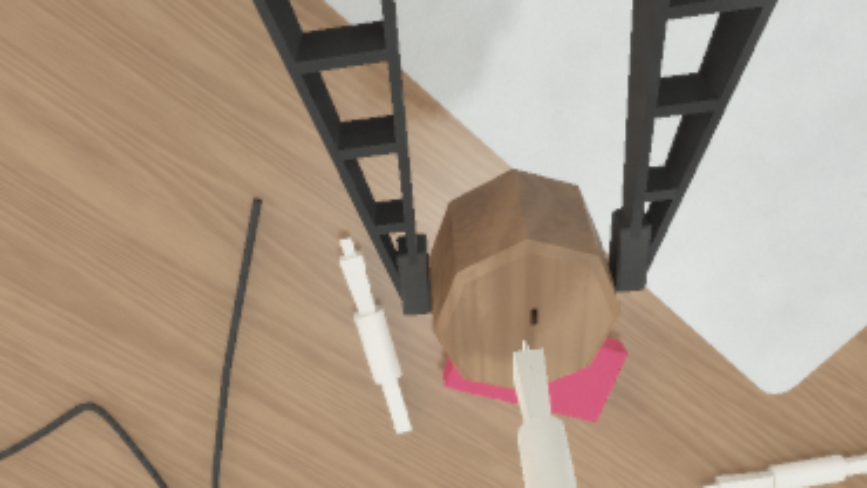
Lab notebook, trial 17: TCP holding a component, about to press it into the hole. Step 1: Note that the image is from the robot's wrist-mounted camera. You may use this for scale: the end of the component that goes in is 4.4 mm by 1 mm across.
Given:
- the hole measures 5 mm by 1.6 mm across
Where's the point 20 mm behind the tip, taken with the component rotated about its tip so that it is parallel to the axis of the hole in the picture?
(534, 403)

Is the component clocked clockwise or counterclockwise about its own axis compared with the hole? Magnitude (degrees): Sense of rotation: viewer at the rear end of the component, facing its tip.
Unclear from this view: somewhere between 4° clockwise and 32° counterclockwise. I'd look again from closer, or from another side.

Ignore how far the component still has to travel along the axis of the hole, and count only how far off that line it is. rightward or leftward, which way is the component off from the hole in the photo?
leftward

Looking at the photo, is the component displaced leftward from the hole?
Yes

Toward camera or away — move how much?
6.6 mm toward the camera.

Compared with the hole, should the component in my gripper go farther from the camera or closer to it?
It should go closer to the camera.

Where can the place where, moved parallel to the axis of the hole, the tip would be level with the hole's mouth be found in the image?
(524, 342)

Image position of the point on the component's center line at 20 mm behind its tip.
(535, 403)

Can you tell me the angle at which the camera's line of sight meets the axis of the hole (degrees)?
38

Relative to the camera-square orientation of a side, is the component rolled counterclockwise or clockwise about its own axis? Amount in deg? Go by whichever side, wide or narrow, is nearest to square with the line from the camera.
Unclear from this view: somewhere between 27° clockwise and 10° counterclockwise. A closer look or another angle would help.

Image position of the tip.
(524, 346)

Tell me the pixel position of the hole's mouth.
(534, 316)

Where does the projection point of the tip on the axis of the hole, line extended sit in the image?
(535, 321)
